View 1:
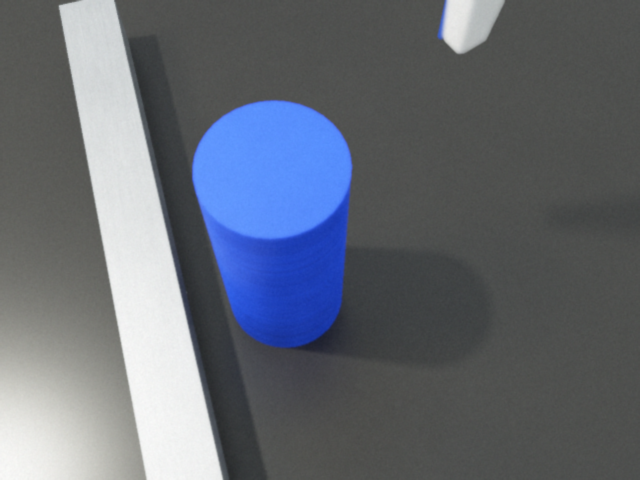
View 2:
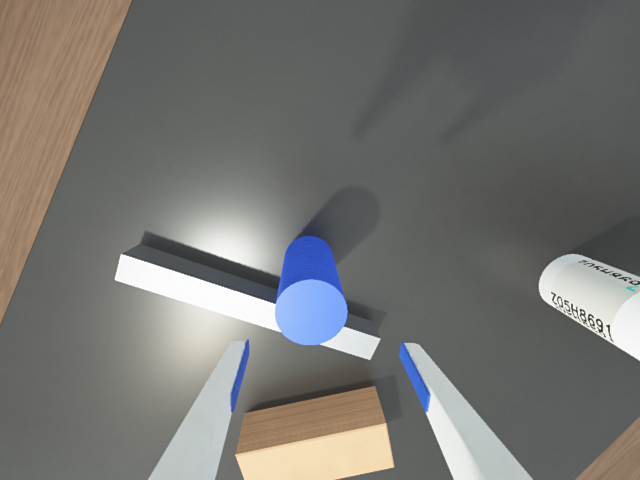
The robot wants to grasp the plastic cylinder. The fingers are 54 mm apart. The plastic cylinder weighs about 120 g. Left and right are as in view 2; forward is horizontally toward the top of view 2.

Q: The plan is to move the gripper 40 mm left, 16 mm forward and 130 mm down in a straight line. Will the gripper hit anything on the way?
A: No
